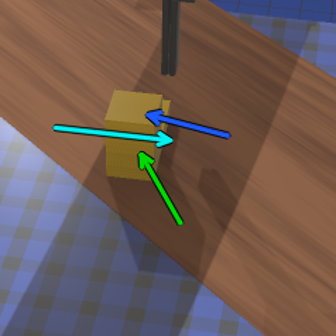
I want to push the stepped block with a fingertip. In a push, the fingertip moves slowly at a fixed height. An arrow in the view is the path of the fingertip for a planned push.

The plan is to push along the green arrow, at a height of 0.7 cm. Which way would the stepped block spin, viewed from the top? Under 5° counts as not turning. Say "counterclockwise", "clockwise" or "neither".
neither

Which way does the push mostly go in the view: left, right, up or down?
up
